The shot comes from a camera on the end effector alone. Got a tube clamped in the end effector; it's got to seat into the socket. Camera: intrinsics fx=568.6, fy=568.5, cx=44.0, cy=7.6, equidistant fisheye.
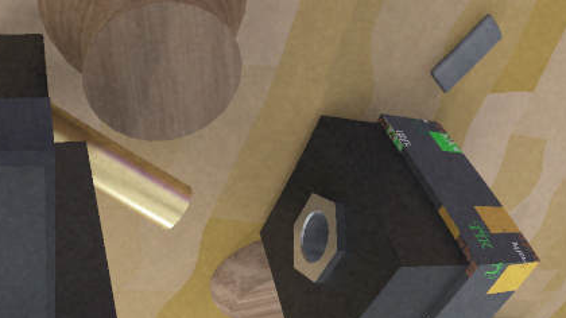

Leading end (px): [176, 207]
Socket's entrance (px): [314, 236]
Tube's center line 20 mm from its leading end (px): [120, 174]
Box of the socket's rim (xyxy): [301, 212, 327, 261]
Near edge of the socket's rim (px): [327, 238]
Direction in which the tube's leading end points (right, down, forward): [0.84, 0.53, -0.01]
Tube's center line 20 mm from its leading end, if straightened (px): [110, 198]
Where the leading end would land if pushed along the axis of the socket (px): [314, 221]
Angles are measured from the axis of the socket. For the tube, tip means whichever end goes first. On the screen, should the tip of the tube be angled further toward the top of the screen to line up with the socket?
Yes
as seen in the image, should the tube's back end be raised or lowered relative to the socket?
it should be lowered.
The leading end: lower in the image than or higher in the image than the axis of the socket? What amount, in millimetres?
Higher, 5.1 mm
